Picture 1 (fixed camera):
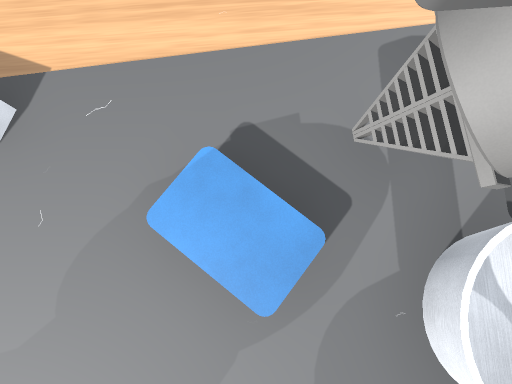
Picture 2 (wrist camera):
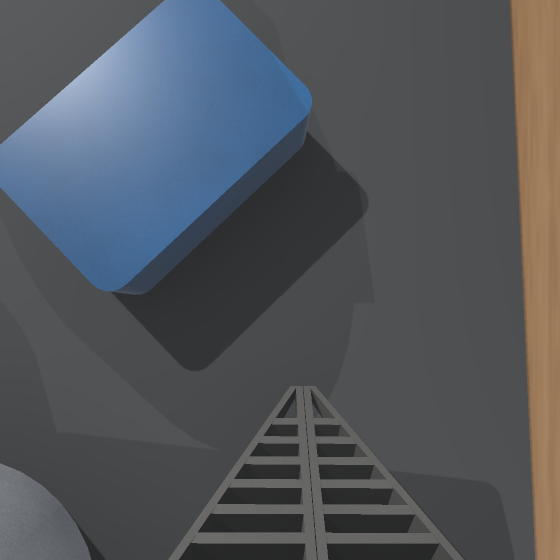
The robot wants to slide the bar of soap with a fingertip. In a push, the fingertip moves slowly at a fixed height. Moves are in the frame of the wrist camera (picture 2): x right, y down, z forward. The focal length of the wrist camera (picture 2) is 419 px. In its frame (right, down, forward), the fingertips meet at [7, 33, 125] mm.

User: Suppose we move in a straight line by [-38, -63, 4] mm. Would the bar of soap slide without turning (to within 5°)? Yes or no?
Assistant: Yes
